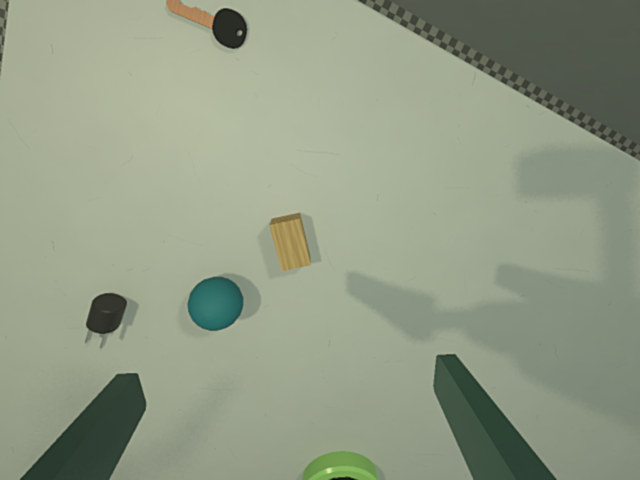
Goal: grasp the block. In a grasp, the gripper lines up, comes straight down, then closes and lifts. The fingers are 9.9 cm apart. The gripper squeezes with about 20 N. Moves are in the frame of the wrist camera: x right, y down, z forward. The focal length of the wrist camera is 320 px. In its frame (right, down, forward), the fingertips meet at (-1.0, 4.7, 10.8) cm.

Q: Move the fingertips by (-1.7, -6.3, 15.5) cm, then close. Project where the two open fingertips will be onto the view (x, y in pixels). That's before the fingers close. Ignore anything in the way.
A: (226, 223) and (346, 218)

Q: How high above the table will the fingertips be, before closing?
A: 0.7 cm

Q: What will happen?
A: It's held firmly, and lifts cleanly.

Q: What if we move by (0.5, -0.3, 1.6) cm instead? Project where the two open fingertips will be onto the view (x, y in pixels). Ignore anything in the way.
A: (178, 361) and (431, 346)
